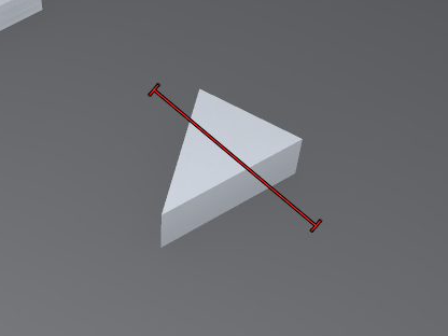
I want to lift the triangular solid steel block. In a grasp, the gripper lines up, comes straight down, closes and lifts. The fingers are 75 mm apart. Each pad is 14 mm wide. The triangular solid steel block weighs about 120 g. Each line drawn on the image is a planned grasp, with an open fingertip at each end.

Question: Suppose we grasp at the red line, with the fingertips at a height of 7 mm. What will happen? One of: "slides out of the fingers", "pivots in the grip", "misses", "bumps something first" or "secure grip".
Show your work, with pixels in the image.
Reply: Open fingertips: (154, 89) and (315, 225)
Way in: clear.
The fingers overlap it by 9 mm from their tips.
Width at the pads: 35 mm
Once gripped, the pads press on it about 5° from head-on.
Weight: about 120 g
Center of mass: (220, 162), 8 mm horizontally from the middle of where it's gripped
The pads can hold that.
Answer: secure grip
